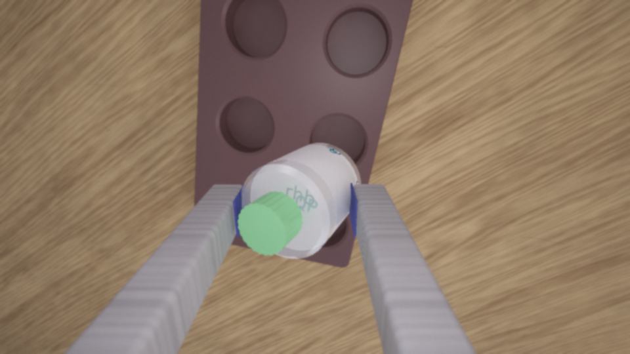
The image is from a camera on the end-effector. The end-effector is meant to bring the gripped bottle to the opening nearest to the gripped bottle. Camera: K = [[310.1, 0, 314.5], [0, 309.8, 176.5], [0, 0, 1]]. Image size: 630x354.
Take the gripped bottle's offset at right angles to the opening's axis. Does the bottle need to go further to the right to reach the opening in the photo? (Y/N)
Y
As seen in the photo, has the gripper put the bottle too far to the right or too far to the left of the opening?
It has put it too far to the left.
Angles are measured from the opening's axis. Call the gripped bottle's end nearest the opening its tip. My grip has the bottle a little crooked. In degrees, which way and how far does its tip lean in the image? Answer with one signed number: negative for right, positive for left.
-18°
